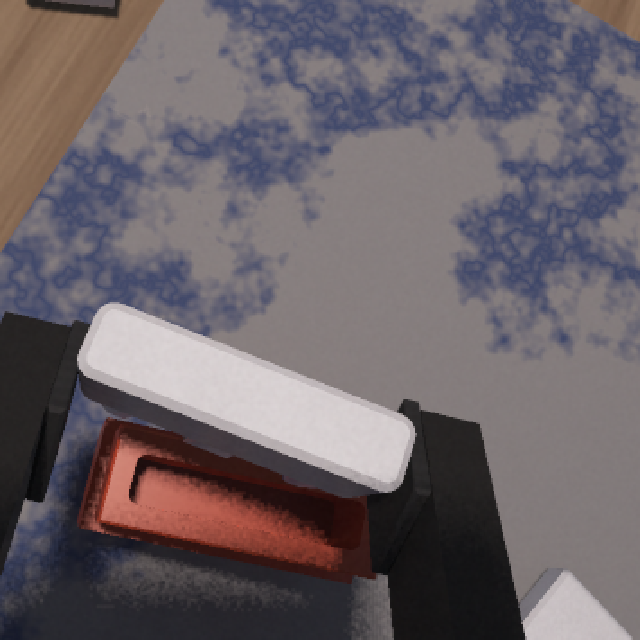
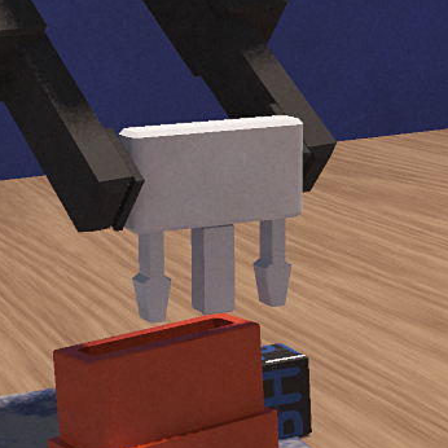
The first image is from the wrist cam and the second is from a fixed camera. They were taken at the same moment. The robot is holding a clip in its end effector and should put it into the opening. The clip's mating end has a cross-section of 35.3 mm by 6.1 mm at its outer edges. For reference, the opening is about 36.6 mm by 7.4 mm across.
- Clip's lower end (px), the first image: [211, 430]
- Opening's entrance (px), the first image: [249, 502]
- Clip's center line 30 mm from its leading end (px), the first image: [239, 406]
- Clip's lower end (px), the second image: [213, 310]
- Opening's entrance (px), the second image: [157, 336]
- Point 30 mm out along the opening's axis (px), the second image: [148, 198]
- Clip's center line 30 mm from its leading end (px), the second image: [212, 170]
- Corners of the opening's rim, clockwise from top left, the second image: [75, 349], [217, 316], [236, 322], [93, 356]
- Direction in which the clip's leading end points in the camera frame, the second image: [0.03, 0.97, 0.23]
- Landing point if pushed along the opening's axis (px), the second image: [214, 335]
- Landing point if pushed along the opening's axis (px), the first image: [207, 432]
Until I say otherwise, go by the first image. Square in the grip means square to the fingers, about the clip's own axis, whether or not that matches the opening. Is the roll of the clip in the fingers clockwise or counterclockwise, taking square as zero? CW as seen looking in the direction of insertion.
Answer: Clockwise
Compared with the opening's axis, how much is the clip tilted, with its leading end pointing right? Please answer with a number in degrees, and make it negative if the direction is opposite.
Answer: +1
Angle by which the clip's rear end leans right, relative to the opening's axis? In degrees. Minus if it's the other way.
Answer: -1
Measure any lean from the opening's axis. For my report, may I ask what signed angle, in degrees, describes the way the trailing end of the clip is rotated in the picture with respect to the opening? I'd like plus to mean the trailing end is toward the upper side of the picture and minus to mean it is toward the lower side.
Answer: +2°
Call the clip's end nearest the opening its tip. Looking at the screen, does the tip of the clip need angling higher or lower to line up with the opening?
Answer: Higher
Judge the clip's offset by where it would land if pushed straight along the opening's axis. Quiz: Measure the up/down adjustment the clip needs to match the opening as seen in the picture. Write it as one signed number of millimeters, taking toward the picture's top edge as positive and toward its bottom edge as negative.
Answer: -10.4 mm
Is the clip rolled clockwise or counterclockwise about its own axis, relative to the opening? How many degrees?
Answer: Clockwise, 9°
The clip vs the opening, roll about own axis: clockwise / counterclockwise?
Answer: Clockwise
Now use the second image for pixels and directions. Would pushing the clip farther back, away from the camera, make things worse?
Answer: No
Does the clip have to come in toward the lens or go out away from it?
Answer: out
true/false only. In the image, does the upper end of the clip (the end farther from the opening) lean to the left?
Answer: false
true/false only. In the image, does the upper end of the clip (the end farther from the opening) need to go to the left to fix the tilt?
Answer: true
